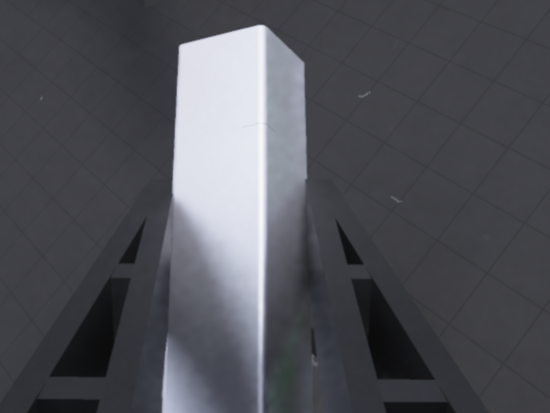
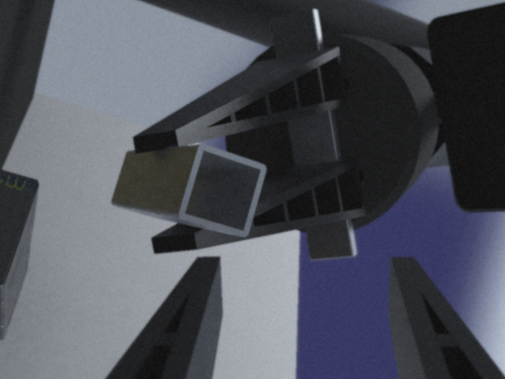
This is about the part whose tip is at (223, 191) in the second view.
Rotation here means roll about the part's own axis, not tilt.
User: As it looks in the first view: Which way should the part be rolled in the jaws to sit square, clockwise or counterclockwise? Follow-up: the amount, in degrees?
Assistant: clockwise, 28 degrees

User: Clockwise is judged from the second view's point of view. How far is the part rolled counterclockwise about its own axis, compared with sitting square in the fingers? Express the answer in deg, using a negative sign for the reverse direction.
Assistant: -28

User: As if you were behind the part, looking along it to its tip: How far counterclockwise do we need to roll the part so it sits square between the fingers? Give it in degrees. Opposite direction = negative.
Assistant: -28
